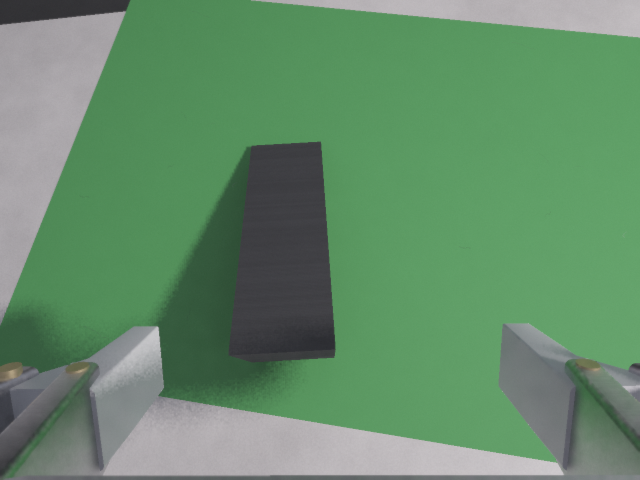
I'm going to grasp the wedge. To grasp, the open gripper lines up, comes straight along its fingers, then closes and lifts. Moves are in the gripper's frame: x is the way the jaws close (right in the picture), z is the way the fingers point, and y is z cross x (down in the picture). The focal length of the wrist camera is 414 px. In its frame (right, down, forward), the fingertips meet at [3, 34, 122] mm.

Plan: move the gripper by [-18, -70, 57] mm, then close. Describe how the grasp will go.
The fingers miss it, and close on air.
